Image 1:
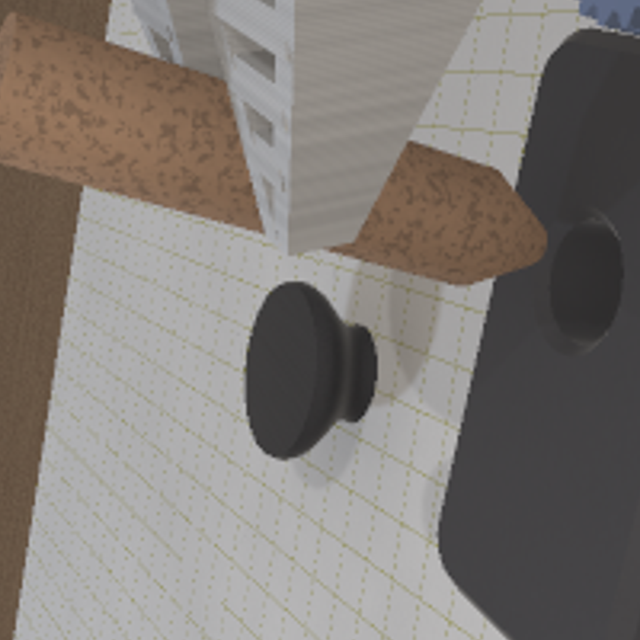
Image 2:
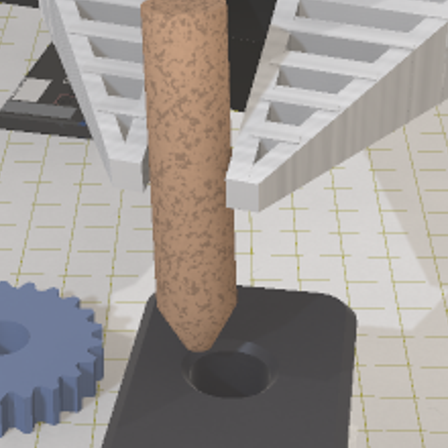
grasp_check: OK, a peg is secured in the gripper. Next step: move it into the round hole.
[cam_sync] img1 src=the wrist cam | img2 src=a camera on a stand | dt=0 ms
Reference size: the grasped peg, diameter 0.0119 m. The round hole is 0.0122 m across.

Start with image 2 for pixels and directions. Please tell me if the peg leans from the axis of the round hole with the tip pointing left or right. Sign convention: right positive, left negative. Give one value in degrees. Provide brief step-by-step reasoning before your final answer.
Tip at (198, 345)
50 mm back along its center line: (184, 23)
If it were straight, that would be at (204, 39)
The difference has a component of 21.2 px left
At about 7.28 px/mm, that's 21.2 / 7.28 = 2.9 mm
Its tail end leans asin(2.9 / 50) = 3° that way, so its tip points right
Answer: 3
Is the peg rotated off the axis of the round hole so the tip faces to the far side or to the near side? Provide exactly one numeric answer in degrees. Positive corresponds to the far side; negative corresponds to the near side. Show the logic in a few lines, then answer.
If it were straight, the peg would be seen about 55° from end-on
It's seen about 63° from end-on
Its tail end leans 63 - 55 = 8° to the far side, so its tip points to the near side
Answer: -8
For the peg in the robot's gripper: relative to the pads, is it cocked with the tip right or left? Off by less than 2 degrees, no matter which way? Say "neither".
Right
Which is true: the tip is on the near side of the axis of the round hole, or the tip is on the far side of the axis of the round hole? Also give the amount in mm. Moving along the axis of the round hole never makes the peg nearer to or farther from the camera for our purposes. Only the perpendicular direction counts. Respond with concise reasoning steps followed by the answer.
Image 2: tip at (198, 345), round hole at (230, 367)
Image 1: tip at (535, 244), round hole at (575, 280)
Let g be the gap along the axis, d the offset away from image 2's camera, and s the offset to the right in image 2
s ≈ -4.8 mm
In image 2 it looks 3.1 mm out along the axis: 0.81 g + 0.59 d + 0.01 s = 3.1
In image 1 it looks -3.0 mm across the axis (down is positive): -1.0 d + 0.09 s = -3.0
Solving: g = 2.0 mm, d = 2.6 mm
Answer: Far side, 2.6 mm
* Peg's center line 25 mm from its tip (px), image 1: (307, 176)
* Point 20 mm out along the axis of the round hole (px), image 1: (394, 260)
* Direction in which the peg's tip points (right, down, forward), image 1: [0.84, 0.26, 0.48]
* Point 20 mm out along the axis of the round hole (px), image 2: (233, 253)
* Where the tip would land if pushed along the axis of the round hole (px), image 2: (198, 356)
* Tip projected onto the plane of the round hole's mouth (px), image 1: (552, 247)
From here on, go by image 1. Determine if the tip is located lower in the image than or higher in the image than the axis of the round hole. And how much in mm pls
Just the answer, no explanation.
Higher, 3.0 mm
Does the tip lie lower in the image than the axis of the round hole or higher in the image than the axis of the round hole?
Higher
